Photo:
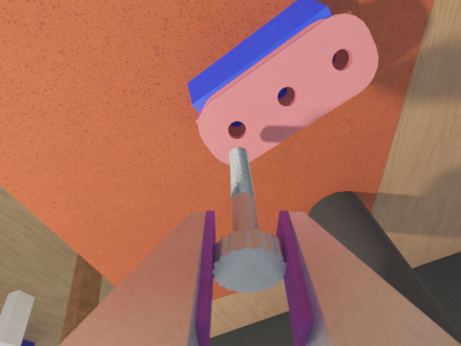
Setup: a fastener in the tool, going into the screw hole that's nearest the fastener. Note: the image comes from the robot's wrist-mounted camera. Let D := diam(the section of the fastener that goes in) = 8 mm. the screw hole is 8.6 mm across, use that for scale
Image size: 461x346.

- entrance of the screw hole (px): (237, 130)
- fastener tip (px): (238, 154)
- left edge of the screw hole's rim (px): (228, 131)
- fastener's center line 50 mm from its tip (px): (247, 253)
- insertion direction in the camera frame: [-0.01, -0.41, 0.91]
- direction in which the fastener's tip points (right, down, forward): [-0.03, -0.59, 0.81]
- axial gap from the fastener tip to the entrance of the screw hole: 18.7 mm
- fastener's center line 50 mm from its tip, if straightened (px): (245, 224)
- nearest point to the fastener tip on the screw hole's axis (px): (238, 142)
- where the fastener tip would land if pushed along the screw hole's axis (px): (237, 140)
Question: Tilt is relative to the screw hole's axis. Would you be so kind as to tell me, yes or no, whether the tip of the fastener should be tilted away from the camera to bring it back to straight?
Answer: Yes
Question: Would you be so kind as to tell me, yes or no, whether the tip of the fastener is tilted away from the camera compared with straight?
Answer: No
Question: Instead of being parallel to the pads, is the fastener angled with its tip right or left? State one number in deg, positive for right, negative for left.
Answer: -1.5
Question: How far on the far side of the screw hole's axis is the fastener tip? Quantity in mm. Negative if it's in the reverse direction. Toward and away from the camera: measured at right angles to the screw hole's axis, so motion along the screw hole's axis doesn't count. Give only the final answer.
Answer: +5.1
